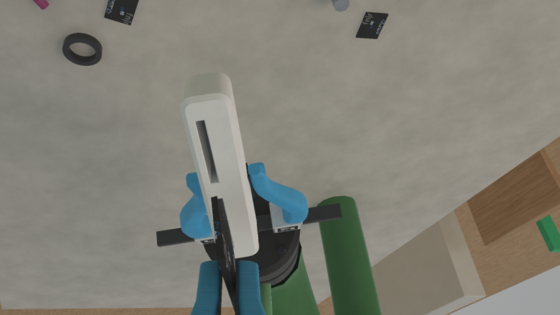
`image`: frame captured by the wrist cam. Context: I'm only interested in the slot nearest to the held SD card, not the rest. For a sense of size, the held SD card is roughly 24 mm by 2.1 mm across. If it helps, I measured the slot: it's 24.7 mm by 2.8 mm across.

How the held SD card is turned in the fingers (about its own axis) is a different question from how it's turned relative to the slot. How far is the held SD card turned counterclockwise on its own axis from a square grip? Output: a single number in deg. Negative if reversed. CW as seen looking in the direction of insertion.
15
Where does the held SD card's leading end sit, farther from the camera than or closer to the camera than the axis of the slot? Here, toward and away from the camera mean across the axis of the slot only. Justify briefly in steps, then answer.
Leading end at (222, 223), slot at (224, 225)
Gap along the axis ≈ 5.4 mm
Pushed straight in, it lands at (222, 213)
Its miss has a component of 11.5 px closer to the camera
Scale that way ≈ 2.08 px/mm
Offset = 11.5 / 2.08 = 5.5 mm
Answer: Closer
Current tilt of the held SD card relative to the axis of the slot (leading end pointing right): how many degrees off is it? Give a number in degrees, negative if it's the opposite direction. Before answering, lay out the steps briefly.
Leading end at (222, 223)
30 mm back along its center line: (230, 285)
If it were straight, that would be at (223, 292)
The difference has a component of 7.4 px right
At about 3.43 px/mm, that's 7.4 / 3.43 = 2.2 mm
Its back end leans asin(2.2 / 30) = 4° that way, so its leading end points left
Answer: -4
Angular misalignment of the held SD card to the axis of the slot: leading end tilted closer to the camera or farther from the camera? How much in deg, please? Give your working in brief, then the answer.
Leading end at (222, 223)
30 mm back along its center line: (230, 285)
If it were straight, that would be at (223, 292)
The difference has a component of 6.7 px closer to the camera
At about 2.27 px/mm, that's 6.7 / 2.27 = 3.0 mm
Its back end leans asin(3.0 / 30) = 6° that way, so its leading end points farther from the camera
Answer: 6° farther
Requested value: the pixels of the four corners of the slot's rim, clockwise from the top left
(214, 199), (222, 198), (233, 248), (226, 249)
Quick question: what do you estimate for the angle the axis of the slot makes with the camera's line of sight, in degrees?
42
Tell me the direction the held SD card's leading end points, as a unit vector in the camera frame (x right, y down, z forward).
[-0.19, -0.47, 0.86]
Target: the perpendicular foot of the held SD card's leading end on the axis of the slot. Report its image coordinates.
(224, 235)
